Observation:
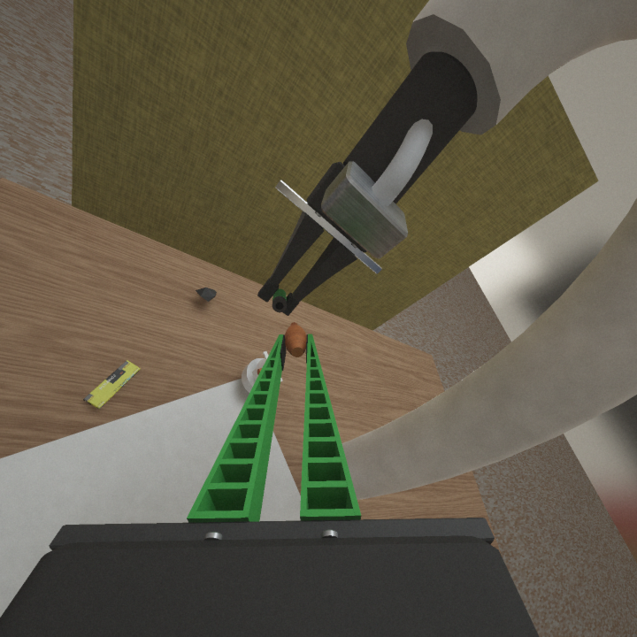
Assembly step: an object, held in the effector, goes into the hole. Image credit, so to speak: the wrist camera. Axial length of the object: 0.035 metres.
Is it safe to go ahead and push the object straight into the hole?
No. Tilt the object's tail end 2.1 degrees to the near side, pivoting on its tip. Shift the object 10 mm left and 11 mm to the near side. Then push it straight in.
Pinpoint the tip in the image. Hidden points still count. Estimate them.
(294, 325)
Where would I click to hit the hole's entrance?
(279, 305)
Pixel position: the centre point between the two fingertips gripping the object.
(296, 343)
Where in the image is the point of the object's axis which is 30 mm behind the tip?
(296, 348)
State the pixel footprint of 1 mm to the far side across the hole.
1.2
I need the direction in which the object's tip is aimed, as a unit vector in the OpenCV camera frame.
[-0.14, -0.47, 0.87]
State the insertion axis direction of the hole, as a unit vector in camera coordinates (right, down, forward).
[-0.13, -0.44, 0.89]
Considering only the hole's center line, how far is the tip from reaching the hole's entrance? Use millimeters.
11 mm
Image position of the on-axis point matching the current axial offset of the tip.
(279, 312)
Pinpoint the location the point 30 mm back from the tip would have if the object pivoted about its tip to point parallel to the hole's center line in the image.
(296, 346)
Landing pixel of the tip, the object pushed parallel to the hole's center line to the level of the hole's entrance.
(293, 318)
